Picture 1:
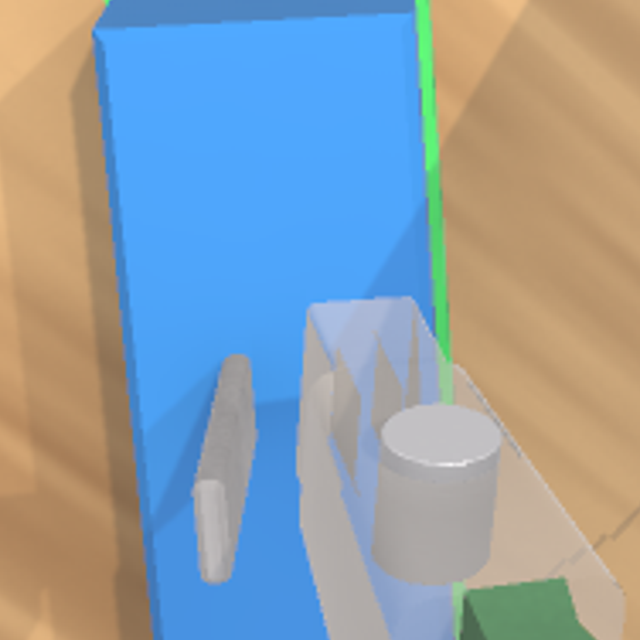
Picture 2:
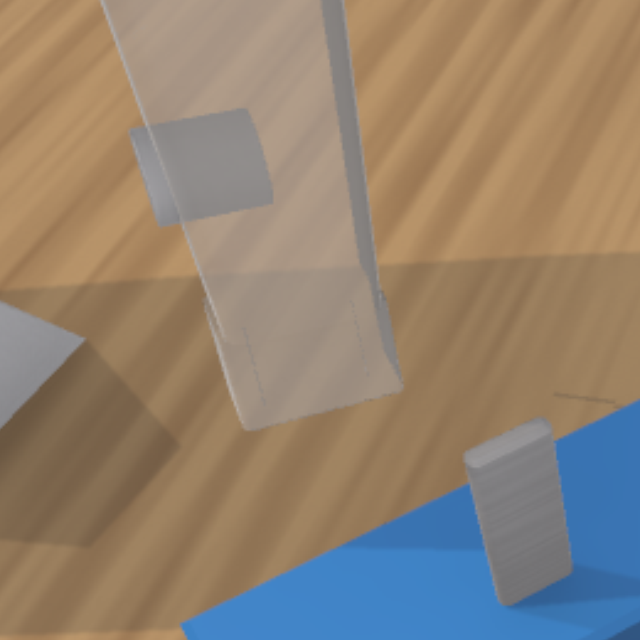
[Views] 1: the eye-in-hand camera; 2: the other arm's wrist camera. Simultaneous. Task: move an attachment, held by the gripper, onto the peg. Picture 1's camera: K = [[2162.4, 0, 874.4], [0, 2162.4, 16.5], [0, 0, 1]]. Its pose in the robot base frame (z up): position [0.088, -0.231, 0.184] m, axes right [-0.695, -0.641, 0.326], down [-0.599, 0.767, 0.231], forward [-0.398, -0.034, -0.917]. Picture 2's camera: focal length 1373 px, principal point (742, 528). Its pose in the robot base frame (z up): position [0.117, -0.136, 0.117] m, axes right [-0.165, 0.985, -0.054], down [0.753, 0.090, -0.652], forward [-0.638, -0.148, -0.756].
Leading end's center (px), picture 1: (353, 384)
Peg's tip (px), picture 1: (211, 535)
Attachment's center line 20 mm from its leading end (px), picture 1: (422, 534)
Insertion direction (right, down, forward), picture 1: [-0.19, -0.24, 0.95]
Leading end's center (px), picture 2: (316, 391)
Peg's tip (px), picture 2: (507, 438)
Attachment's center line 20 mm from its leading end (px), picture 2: (265, 181)
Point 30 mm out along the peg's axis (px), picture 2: (457, 180)
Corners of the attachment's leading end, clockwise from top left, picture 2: (228, 389), (382, 350), (405, 392), (245, 434)
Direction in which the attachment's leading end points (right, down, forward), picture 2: [0.00, 0.77, 0.64]
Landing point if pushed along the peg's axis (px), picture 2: (325, 414)
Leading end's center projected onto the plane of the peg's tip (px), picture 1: (355, 365)
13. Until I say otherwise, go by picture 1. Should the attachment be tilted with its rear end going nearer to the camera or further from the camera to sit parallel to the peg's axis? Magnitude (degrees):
5 degrees nearer
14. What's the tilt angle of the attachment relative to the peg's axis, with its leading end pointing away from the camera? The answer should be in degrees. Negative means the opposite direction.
-5
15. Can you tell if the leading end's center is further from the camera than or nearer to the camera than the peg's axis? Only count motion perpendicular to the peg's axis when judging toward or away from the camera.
Nearer
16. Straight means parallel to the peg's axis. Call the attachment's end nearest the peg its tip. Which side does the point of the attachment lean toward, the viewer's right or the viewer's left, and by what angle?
The viewer's left, 15°
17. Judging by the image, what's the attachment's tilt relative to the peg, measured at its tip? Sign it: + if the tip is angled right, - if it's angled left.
-15°
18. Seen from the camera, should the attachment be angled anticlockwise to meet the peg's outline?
Yes
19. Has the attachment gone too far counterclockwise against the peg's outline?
No
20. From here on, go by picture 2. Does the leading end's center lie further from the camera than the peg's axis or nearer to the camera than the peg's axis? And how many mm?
7.8 mm further
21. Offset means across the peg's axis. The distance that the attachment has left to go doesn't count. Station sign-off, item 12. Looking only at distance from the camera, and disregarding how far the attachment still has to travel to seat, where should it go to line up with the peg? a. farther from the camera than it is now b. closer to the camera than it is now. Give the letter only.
b
